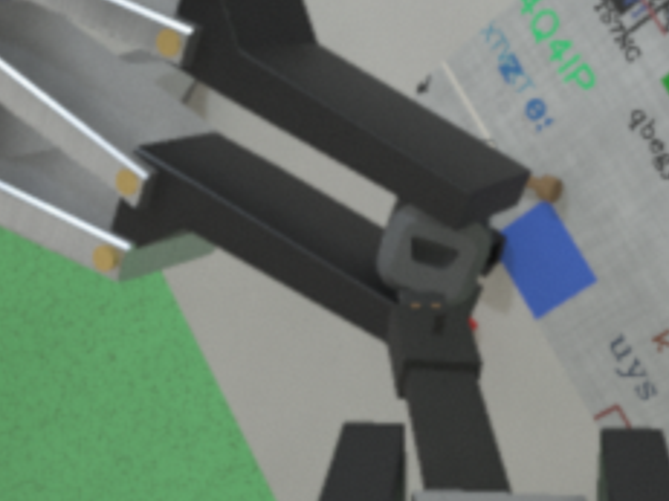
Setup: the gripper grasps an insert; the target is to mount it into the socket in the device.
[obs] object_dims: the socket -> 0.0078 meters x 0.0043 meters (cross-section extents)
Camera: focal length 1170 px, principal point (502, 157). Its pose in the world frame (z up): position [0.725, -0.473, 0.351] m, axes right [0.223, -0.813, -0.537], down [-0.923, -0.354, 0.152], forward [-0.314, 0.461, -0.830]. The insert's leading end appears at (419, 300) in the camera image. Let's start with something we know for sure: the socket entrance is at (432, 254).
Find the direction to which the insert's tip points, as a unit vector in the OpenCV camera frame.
[-0.19, -0.38, 0.91]
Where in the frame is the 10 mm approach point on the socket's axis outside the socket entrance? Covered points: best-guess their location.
(428, 281)
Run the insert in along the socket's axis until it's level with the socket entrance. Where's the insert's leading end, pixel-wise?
(423, 277)
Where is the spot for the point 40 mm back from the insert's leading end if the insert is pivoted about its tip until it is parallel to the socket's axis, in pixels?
(397, 450)
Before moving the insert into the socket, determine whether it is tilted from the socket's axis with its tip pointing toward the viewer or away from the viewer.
Toward
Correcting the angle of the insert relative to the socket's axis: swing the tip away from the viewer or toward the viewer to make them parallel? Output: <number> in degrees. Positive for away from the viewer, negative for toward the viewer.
2
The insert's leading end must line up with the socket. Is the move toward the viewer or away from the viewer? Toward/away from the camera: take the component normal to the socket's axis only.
Toward
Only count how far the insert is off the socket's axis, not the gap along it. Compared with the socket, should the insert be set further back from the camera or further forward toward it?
Further forward
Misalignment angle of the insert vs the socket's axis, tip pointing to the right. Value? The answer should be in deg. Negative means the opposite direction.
-11
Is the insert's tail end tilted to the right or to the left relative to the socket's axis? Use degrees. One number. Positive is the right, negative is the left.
11
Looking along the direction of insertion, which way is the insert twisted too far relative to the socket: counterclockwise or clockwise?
counterclockwise
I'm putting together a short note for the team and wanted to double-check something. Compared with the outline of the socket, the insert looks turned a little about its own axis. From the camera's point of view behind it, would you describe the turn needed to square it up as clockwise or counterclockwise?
Clockwise
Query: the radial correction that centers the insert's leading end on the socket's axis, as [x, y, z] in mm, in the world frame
[4.1, -0.5, -0.3]
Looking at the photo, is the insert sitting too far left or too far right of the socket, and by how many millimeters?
Too far left, 1 mm
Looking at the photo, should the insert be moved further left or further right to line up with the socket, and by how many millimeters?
Further right, 1 mm
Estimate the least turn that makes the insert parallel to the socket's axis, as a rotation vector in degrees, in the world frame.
[-11, 1, 1]
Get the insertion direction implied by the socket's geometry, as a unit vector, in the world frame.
[0.00, 0.55, -0.83]
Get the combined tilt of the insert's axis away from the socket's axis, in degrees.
12 degrees
